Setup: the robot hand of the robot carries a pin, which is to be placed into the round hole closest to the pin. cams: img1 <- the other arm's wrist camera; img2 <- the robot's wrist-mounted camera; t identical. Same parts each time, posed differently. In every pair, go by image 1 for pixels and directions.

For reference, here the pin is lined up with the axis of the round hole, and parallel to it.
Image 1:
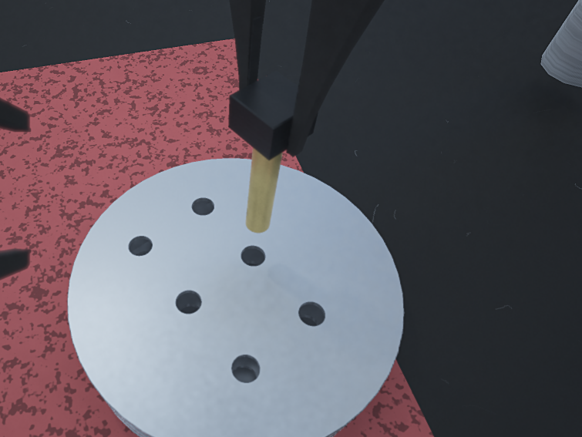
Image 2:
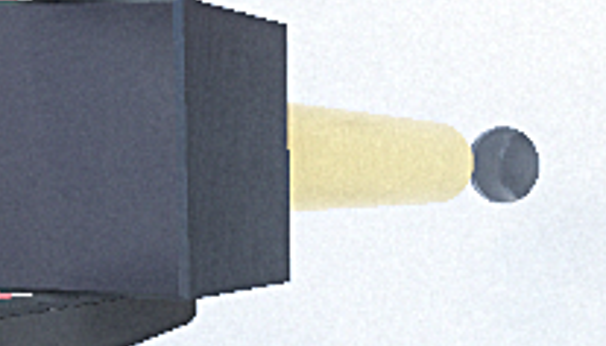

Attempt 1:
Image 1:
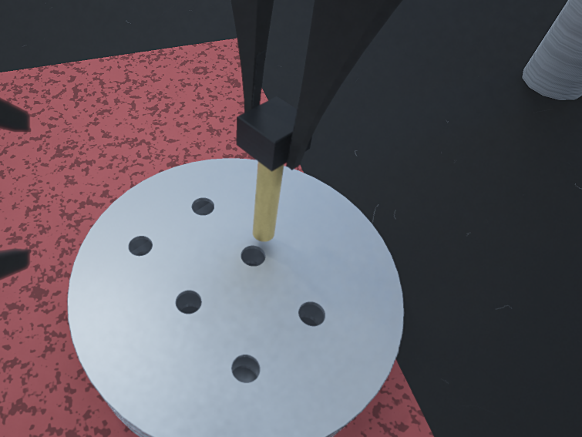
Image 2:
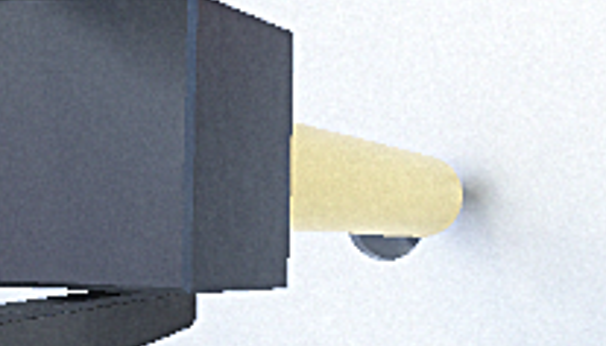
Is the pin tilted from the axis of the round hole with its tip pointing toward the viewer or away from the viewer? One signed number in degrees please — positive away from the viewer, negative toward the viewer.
-4
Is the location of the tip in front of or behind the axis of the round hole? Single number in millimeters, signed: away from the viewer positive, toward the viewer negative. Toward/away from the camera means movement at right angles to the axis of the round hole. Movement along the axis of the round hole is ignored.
9.9
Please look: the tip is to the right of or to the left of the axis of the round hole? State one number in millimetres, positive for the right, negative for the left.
3.7
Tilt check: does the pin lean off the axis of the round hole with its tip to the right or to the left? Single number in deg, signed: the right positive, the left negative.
2
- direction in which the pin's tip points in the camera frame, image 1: [0.02, 0.63, 0.78]
